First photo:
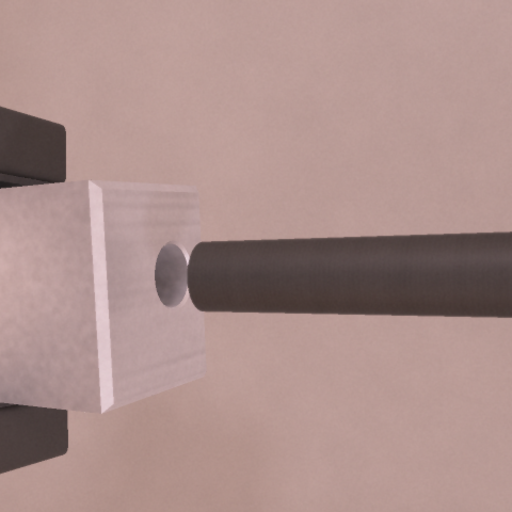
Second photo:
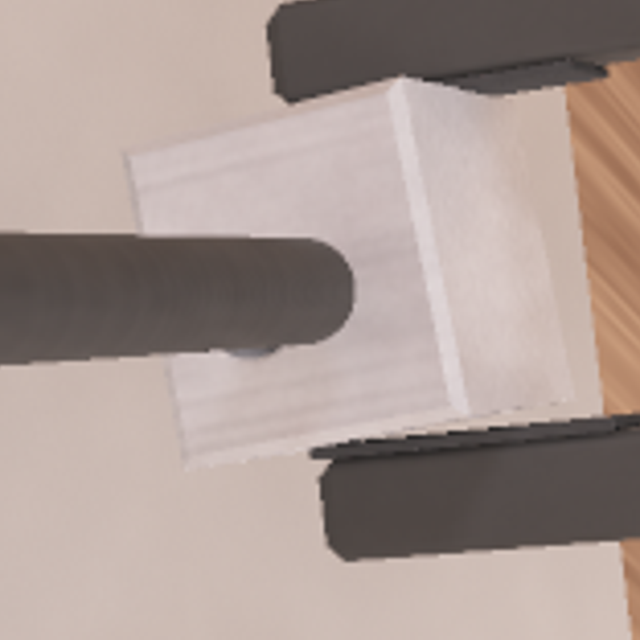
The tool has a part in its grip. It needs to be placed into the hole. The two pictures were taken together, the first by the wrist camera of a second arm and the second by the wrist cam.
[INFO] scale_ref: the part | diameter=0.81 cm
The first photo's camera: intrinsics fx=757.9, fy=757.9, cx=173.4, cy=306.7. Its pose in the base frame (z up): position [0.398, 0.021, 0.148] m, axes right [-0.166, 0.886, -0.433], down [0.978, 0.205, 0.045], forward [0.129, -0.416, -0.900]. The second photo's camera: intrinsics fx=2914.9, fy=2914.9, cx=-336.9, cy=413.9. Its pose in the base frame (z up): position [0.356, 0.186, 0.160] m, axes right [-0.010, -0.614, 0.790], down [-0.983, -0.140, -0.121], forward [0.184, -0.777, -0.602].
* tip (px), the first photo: (204, 276)
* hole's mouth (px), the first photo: (174, 275)
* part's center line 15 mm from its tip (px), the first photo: (330, 275)
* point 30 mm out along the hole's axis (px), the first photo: (407, 273)
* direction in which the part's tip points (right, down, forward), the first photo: [-0.87, -0.01, 0.50]
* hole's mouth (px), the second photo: (247, 306)
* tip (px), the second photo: (303, 291)
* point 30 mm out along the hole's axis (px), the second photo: (108, 310)
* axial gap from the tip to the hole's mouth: 8.9 mm
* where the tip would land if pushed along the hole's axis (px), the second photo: (338, 290)
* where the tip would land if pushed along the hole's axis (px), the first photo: (141, 277)

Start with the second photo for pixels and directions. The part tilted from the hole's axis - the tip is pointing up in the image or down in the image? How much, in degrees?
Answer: 0°

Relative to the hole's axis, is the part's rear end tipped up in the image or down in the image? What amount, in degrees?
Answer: 0°

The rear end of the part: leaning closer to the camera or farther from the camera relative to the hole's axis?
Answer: farther

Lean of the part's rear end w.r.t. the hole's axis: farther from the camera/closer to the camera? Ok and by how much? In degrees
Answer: 3° farther

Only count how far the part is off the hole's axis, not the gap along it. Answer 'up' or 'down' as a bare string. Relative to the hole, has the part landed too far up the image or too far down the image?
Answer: up

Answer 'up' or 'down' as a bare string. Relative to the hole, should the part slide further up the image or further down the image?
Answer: down

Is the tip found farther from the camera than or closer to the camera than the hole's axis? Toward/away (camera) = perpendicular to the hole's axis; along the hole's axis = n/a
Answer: closer
